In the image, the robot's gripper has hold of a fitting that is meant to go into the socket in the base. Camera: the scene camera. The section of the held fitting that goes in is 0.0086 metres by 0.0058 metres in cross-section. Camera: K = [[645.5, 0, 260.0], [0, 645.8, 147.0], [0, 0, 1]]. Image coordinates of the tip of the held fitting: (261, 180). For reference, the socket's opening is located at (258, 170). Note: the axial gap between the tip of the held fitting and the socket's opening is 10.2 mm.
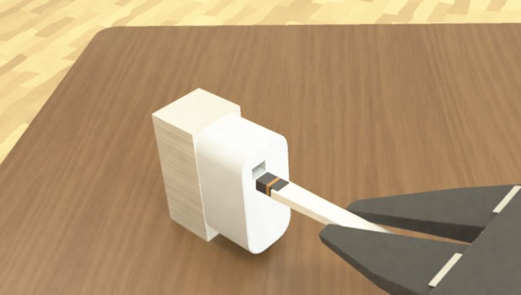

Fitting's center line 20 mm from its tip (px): (295, 197)
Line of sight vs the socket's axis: 55°
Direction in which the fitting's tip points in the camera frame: [-0.76, -0.35, 0.54]
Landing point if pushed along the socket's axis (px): (245, 172)
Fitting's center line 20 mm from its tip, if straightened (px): (294, 197)
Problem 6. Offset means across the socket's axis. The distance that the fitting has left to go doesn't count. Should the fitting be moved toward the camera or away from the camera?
away from the camera
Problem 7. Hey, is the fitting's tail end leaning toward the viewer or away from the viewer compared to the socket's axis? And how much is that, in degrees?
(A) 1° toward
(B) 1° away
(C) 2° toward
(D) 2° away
D
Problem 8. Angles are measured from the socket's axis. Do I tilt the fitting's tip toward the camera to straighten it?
No.
